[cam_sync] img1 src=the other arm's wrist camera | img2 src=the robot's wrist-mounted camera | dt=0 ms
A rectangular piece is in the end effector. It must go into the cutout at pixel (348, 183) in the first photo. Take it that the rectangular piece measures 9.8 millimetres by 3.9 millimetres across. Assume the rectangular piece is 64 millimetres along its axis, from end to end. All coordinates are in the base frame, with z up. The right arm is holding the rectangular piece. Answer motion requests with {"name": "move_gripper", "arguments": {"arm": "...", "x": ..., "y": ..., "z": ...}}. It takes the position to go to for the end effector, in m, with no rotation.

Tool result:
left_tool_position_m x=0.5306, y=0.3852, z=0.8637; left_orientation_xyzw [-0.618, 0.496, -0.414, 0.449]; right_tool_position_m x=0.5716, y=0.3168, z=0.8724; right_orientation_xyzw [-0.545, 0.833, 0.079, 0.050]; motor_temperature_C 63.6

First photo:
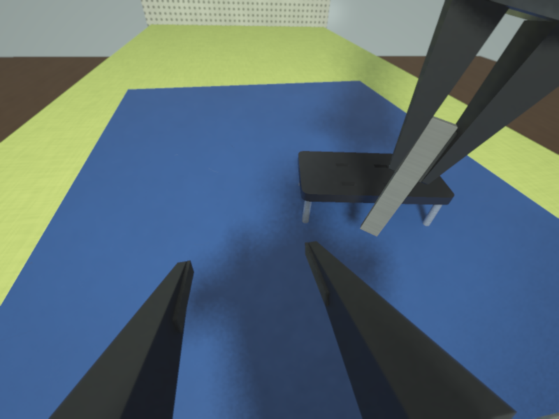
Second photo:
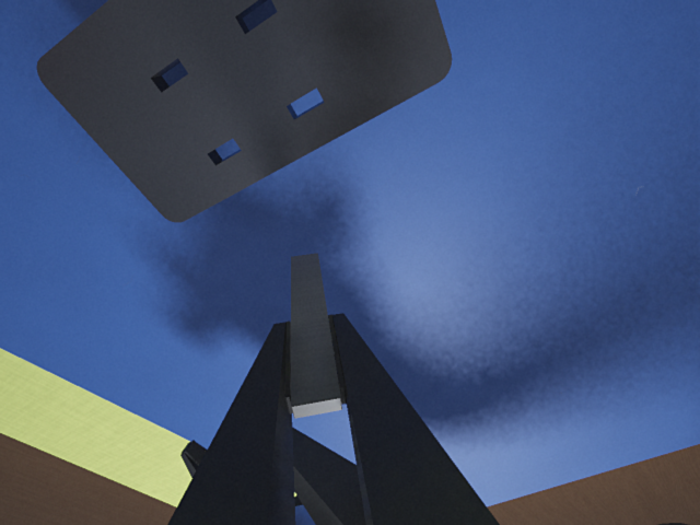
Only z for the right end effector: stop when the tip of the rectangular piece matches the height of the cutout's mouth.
{"name": "move_gripper", "arguments": {"arm": "right", "x": 0.5716, "y": 0.3168, "z": 0.8713}}
